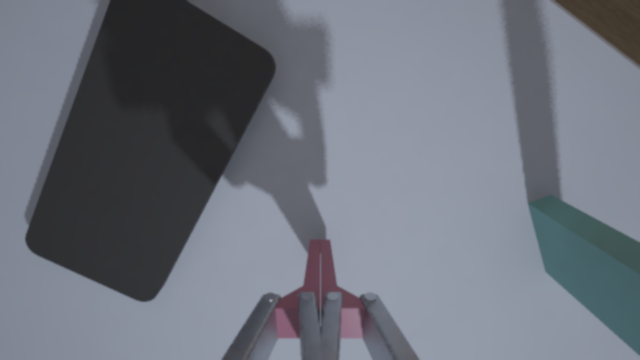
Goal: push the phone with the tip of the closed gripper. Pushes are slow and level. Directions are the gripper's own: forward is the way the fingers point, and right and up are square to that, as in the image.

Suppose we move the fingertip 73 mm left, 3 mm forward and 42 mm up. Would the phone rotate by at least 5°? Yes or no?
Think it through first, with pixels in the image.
The push goes from (320, 252) to (175, 178).
In the image, it goes mostly left.
The center of mass is at (144, 159).
The push's line passes through the center of mass.
Pushing left, through the center of mass, slides it with almost no turn.
Answer: No
